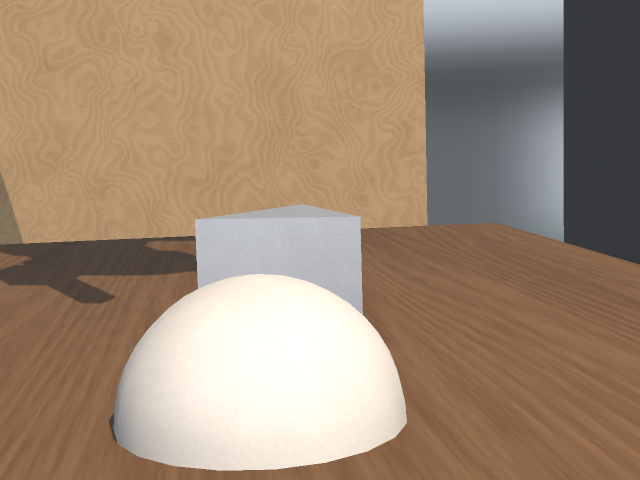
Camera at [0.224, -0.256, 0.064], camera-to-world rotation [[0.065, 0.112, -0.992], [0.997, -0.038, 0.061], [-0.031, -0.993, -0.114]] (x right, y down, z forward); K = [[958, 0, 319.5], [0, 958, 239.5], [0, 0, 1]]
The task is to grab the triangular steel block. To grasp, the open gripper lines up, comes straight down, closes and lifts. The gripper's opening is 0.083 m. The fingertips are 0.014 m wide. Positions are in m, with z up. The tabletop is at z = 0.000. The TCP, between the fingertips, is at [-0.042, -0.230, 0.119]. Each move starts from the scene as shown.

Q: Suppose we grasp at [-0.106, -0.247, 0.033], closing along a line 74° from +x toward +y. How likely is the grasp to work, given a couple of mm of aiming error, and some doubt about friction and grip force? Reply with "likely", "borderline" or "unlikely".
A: borderline

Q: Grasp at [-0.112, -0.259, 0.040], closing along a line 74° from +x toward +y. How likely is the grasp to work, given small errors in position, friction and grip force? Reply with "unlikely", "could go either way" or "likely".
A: unlikely

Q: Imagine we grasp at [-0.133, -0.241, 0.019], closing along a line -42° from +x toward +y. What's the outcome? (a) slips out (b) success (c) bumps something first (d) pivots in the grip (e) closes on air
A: c
